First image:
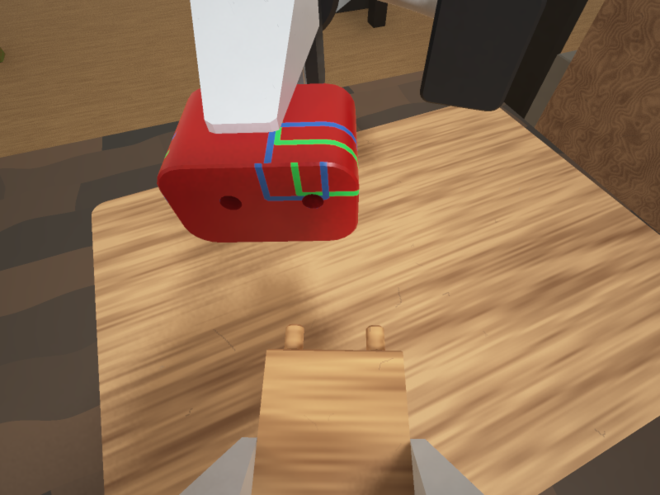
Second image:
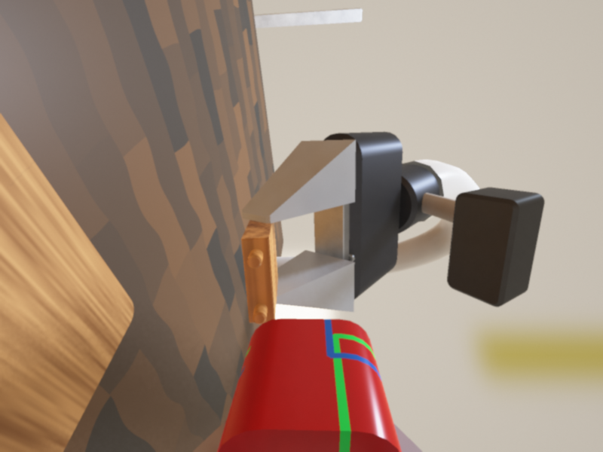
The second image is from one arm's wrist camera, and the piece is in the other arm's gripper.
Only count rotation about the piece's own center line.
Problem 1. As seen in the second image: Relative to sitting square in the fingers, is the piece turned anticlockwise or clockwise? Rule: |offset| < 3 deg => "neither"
neither
